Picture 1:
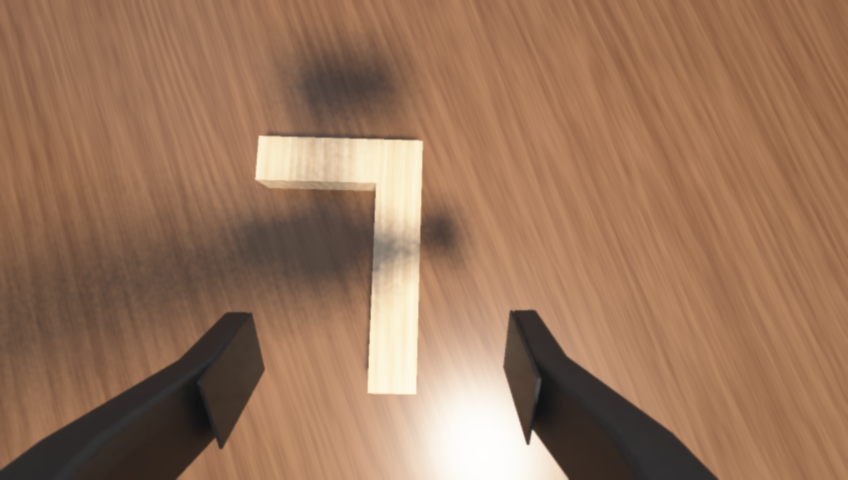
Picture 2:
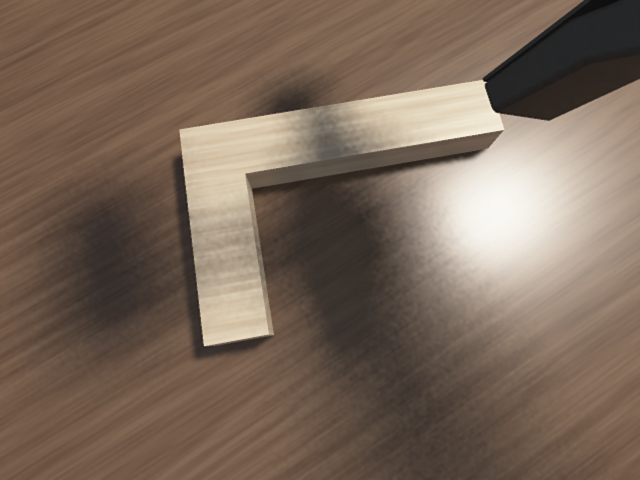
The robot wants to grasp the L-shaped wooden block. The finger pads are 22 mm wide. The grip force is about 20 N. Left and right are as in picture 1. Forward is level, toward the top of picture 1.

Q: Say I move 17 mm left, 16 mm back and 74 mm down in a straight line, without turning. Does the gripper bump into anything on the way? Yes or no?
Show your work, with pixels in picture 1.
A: Path of the gripper's tip: [383, 340] to [363, 348]
Height above the table: 97 mm to 23 mm
Nothing is in the way.
Answer: No
